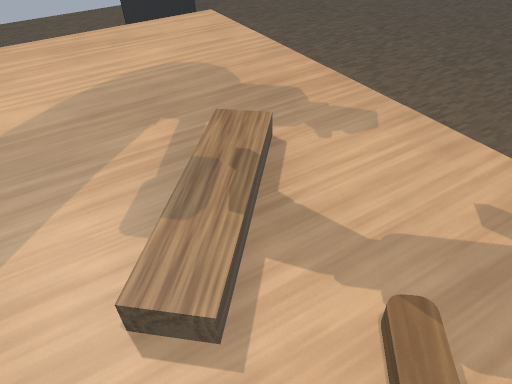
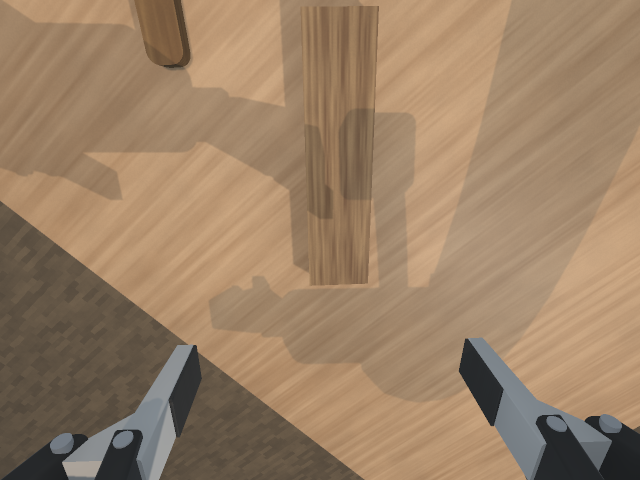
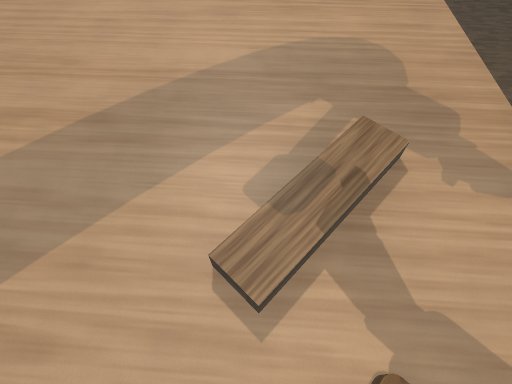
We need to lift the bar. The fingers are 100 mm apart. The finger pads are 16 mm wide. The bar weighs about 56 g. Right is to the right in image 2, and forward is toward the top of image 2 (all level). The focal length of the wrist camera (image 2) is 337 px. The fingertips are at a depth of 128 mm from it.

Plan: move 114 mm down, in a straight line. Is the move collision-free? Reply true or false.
false

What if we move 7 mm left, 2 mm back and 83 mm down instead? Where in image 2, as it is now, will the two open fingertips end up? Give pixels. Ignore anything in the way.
(227, 268) and (392, 265)

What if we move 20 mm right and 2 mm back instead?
(253, 364) and (510, 357)

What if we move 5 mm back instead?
(201, 371) and (460, 364)

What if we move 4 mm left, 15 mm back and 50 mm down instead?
(223, 316) and (409, 313)

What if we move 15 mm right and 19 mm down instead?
(248, 329) and (477, 324)

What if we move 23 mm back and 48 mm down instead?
(231, 333) and (416, 328)
